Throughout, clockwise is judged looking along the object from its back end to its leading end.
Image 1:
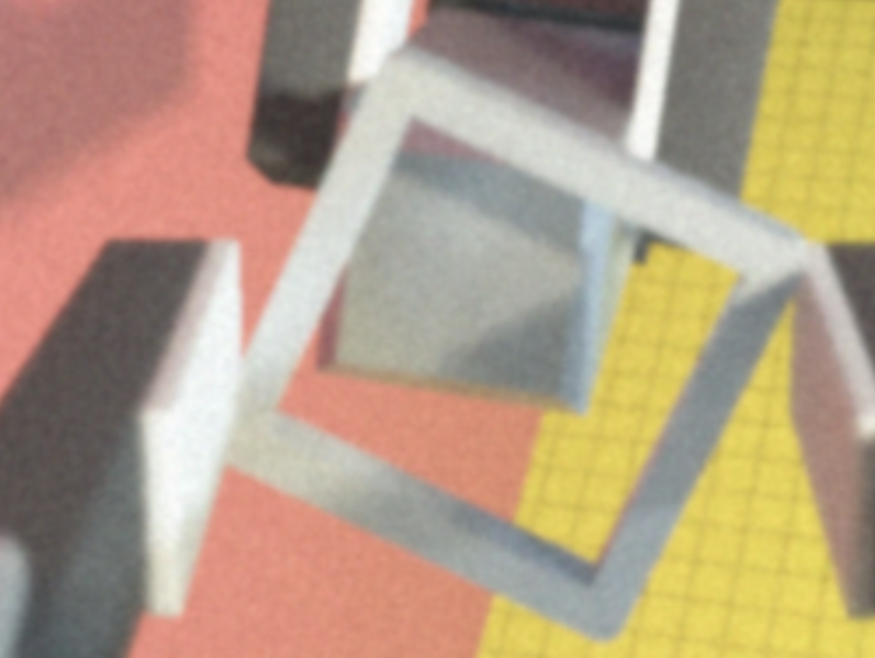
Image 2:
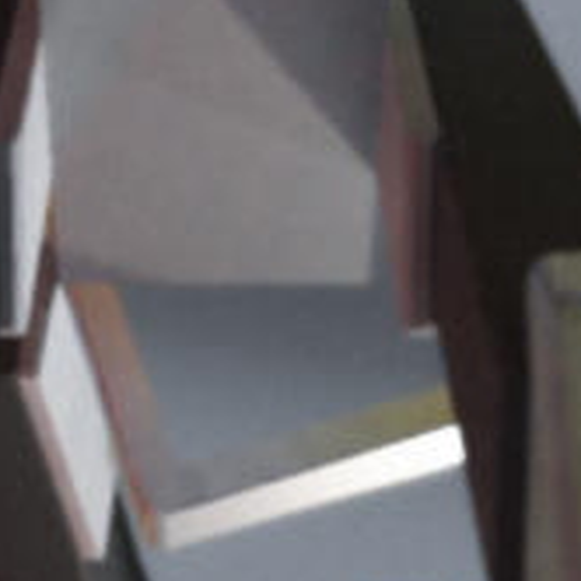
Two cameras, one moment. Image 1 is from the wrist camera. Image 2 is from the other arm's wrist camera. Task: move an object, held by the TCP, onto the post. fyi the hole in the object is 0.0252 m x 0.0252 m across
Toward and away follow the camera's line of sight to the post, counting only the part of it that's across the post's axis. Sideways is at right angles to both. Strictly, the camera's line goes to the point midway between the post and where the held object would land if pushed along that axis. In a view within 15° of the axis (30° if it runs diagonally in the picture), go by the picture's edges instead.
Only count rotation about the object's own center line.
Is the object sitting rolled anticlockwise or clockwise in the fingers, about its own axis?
clockwise
